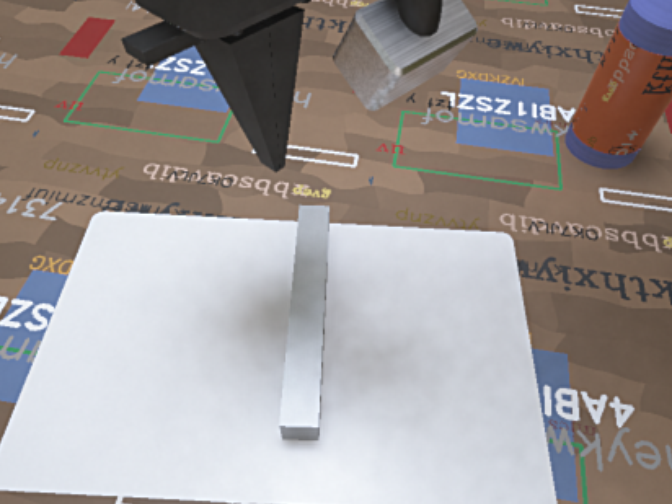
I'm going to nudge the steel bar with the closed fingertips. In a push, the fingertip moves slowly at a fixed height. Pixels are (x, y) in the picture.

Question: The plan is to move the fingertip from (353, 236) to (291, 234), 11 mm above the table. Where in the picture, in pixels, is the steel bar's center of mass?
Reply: (308, 310)

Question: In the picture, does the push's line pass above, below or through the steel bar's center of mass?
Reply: Above it

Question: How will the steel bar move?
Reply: It slides, and turns counterclockwise by about 20° (seen from above).
